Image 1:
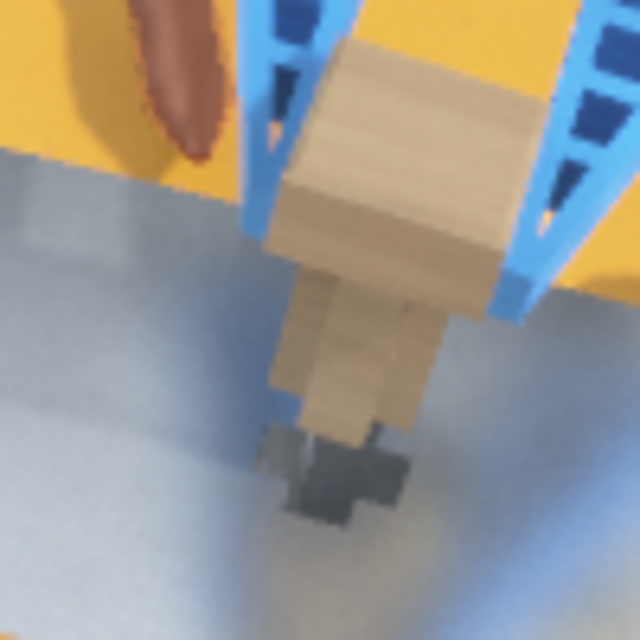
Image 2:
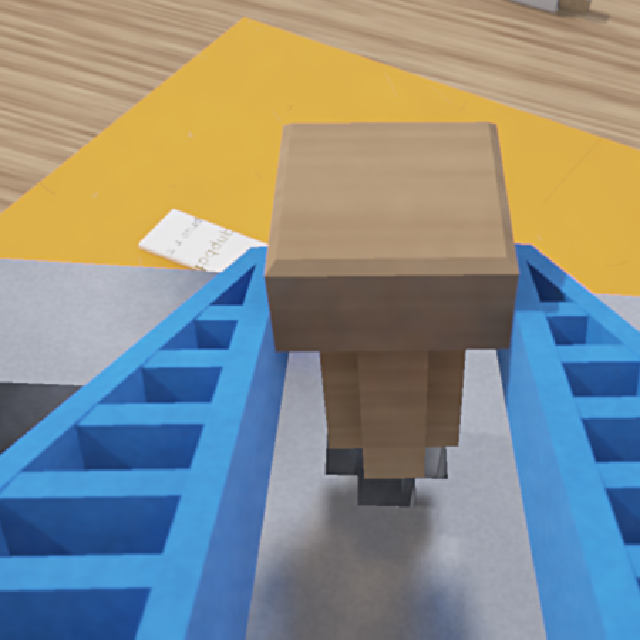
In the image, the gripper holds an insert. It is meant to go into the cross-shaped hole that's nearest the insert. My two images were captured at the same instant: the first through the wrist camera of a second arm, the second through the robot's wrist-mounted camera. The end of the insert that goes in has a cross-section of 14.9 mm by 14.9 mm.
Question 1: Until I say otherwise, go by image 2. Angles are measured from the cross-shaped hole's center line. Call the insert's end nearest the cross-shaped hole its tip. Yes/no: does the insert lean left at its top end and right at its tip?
yes
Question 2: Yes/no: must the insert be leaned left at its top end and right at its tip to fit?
no
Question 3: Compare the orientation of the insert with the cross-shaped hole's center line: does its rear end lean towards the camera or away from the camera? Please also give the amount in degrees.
Towards, 1°
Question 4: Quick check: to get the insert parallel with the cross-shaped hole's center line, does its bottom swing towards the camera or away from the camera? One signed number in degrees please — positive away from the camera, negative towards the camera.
-1
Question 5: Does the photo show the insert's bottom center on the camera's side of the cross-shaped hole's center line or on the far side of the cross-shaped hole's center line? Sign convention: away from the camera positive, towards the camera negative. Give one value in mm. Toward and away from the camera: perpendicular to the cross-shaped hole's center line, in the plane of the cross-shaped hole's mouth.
-2
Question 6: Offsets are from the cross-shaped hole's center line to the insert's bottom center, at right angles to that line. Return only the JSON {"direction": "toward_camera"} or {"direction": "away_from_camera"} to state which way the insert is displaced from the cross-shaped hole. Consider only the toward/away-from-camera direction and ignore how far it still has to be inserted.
{"direction": "toward_camera"}
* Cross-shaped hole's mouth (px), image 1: (332,464)
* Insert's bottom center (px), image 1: (347,385)
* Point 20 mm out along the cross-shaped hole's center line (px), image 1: (351,331)
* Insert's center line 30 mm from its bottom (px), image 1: (409,177)
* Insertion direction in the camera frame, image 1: [0.00, 0.54, 0.84]
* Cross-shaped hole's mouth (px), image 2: (386,453)
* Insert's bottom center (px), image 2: (393,423)
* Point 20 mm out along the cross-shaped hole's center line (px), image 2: (402,350)
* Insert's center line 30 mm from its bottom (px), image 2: (391,234)
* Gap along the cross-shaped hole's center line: 10 mm
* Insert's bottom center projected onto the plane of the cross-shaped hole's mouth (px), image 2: (386,469)
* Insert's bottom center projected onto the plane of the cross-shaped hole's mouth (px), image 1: (338,447)
